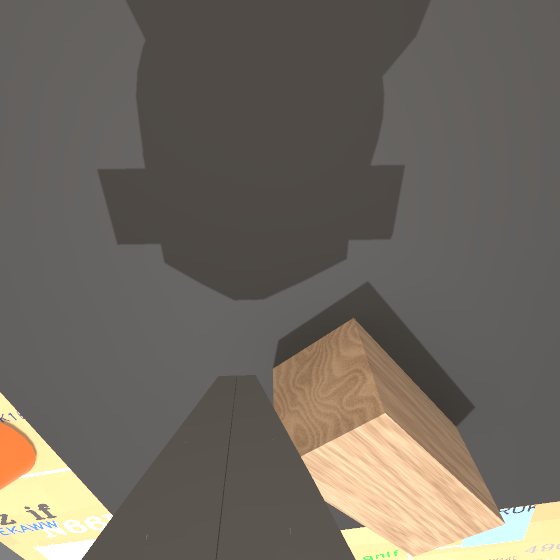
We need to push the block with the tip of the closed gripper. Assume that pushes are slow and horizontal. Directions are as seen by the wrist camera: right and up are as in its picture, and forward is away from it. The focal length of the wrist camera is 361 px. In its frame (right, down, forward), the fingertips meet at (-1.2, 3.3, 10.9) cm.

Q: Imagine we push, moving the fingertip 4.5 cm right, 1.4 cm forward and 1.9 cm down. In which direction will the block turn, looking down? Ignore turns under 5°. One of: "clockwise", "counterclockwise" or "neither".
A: clockwise

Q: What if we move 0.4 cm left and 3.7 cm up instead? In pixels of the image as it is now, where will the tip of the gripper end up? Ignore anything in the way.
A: (225, 268)

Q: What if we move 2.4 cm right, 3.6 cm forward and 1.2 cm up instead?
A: (309, 334)

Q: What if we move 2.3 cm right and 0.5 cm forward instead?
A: (313, 386)

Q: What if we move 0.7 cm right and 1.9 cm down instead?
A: (263, 453)

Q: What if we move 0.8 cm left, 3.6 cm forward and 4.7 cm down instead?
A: (228, 482)

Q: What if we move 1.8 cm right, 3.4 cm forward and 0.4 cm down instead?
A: (293, 374)

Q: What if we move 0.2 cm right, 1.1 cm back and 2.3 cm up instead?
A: (239, 317)

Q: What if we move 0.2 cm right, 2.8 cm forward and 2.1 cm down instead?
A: (253, 423)
